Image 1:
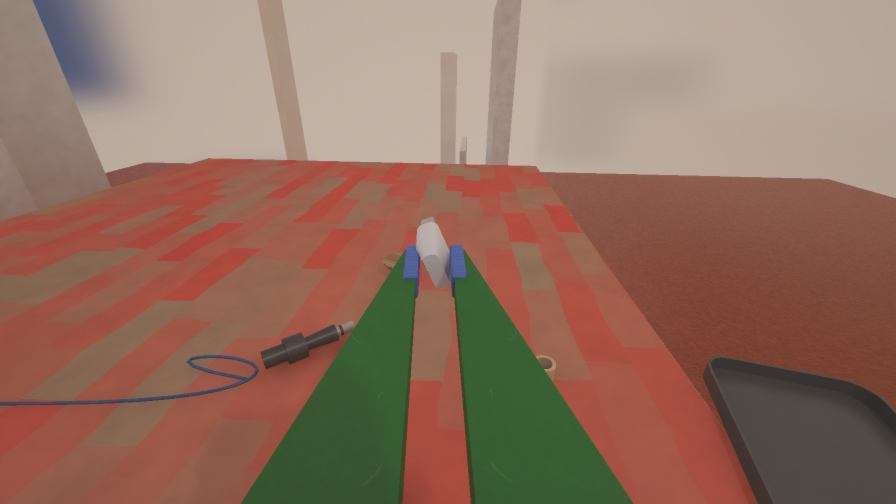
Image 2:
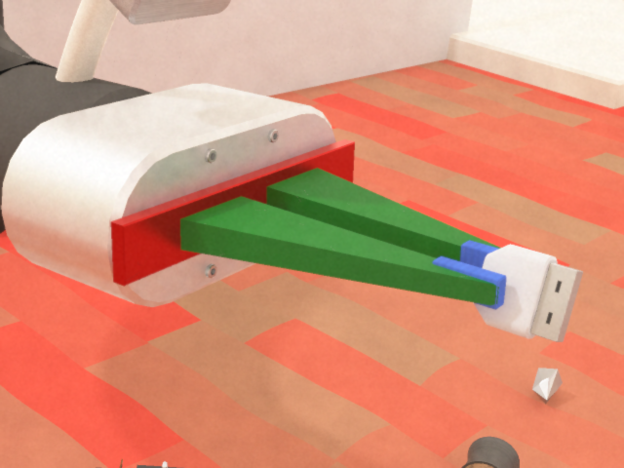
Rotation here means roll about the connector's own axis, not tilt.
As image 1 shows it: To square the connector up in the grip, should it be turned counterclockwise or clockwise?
clockwise
